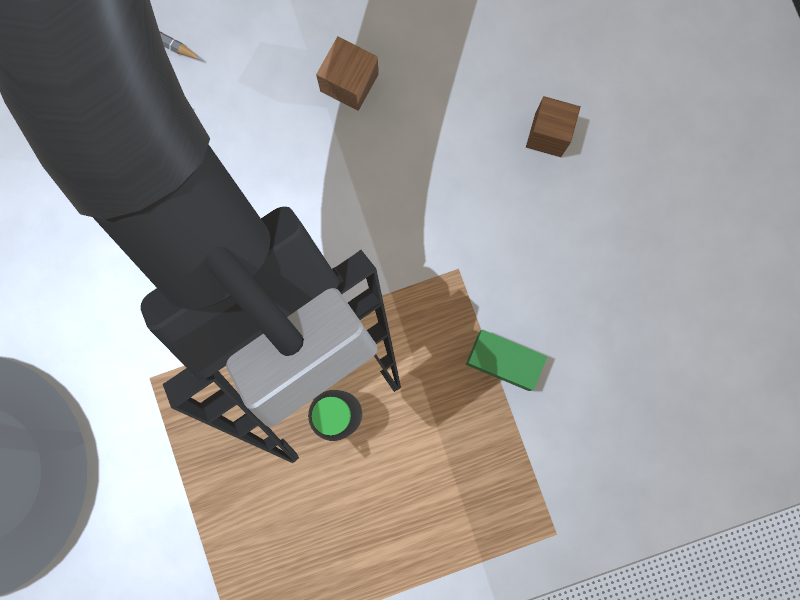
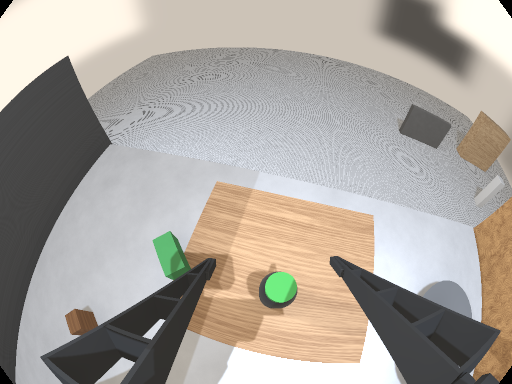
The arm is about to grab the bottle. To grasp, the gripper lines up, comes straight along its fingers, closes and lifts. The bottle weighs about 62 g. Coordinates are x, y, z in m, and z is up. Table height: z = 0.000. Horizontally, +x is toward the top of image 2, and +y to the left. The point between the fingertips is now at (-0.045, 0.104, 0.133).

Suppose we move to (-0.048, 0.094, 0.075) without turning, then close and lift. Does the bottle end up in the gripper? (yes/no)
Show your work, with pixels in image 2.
Open fingertips: (239, 280) and (319, 277)
Their height above the table: 0.075 m
Way in: clear.
The fingers overlap it by 0.016 m from their tips.
Width at the pads: 0.027 m
Once gripped, the pads press on it head-on.
Weight: about 62 g
Center of mass: (276, 291)
The pads can hold that.
Answer: yes

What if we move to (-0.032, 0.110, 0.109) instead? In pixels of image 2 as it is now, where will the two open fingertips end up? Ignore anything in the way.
(216, 253) and (311, 253)

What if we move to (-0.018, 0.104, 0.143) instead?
(216, 219) and (328, 218)

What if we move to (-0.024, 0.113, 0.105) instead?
(214, 245) and (305, 245)

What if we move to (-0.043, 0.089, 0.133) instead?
(239, 258) and (348, 254)
